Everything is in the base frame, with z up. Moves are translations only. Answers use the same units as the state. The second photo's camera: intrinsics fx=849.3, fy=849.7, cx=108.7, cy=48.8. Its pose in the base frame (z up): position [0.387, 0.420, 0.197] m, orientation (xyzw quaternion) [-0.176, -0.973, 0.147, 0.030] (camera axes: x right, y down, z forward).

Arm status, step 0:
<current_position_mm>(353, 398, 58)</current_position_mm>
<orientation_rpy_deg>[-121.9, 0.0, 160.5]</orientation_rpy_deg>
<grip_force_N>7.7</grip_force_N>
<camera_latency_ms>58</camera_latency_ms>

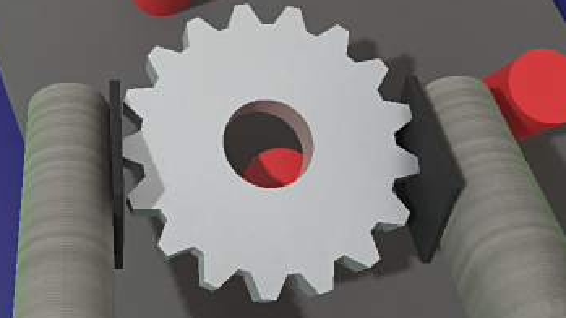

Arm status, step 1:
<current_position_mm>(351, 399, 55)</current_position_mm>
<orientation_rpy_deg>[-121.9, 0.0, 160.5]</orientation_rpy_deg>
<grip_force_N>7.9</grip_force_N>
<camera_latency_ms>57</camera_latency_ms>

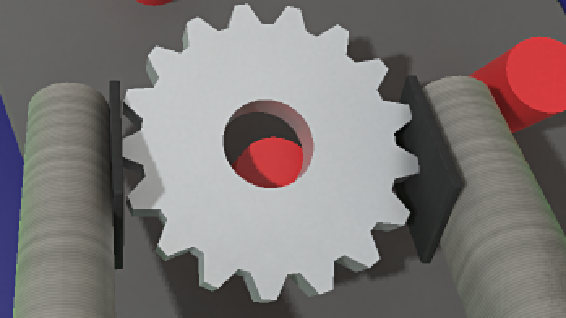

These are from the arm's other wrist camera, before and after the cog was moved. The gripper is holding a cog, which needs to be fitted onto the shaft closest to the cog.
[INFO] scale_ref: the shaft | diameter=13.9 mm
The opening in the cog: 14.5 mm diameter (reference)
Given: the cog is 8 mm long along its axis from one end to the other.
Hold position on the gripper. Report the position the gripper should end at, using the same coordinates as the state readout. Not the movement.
(351, 399, 55)
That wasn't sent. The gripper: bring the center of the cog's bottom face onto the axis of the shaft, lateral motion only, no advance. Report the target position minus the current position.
(-1, 4, 0)
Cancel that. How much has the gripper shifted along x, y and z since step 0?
(-2, 1, -3)
